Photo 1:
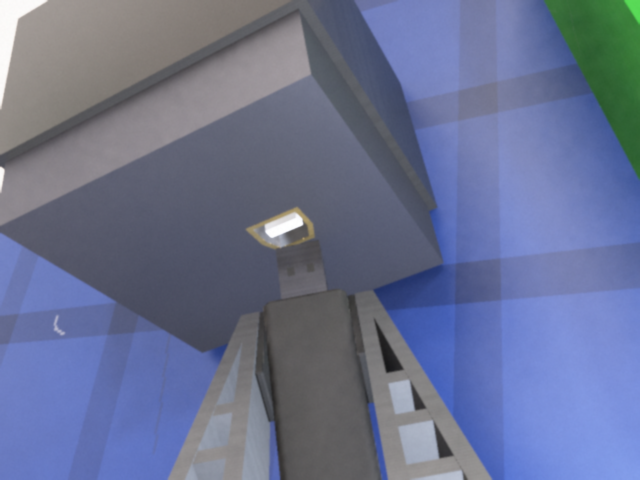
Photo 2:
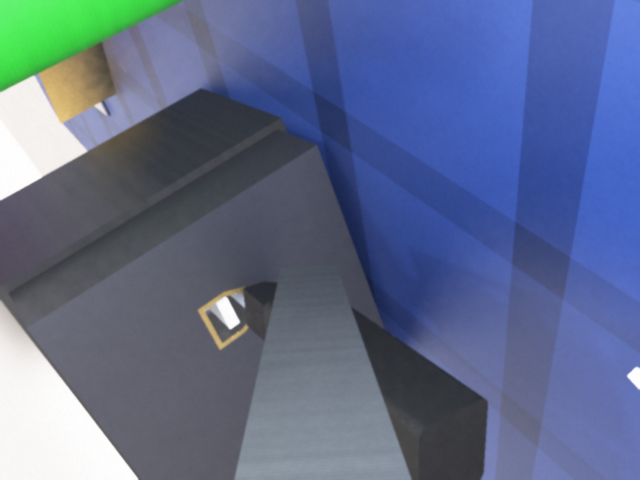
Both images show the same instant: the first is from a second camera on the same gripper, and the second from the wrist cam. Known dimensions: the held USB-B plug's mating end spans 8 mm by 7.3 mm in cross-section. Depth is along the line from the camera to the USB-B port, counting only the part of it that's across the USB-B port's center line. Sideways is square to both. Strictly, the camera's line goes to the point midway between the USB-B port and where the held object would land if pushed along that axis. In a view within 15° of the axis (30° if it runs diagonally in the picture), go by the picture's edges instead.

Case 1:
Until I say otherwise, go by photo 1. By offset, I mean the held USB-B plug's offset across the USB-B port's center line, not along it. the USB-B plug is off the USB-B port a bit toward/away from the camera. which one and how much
away, 5.8 mm

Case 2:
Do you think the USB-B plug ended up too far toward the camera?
No

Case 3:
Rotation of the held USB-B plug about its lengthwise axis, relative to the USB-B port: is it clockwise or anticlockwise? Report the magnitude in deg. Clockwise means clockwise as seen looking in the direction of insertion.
clockwise, 18°

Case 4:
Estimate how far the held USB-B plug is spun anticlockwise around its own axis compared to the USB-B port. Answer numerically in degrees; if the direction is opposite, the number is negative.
-18
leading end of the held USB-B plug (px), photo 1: [300, 254]
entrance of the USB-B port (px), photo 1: [284, 231]
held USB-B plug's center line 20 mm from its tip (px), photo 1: [314, 351]
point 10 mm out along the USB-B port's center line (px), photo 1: [290, 278]
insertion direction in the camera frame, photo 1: [-0.13, -0.80, 0.58]
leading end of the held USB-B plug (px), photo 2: [261, 300]
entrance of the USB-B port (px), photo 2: [230, 315]
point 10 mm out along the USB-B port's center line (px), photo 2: [255, 338]
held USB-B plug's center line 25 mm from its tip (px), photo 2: [335, 361]
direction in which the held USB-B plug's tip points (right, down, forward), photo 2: [-0.55, -0.32, 0.78]
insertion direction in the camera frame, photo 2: [-0.55, -0.32, 0.78]
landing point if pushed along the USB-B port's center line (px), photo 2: [257, 297]
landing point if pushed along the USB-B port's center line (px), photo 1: [299, 248]

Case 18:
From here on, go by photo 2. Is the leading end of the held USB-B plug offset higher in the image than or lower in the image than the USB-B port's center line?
higher

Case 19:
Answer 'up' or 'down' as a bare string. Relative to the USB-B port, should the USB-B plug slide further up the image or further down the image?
down
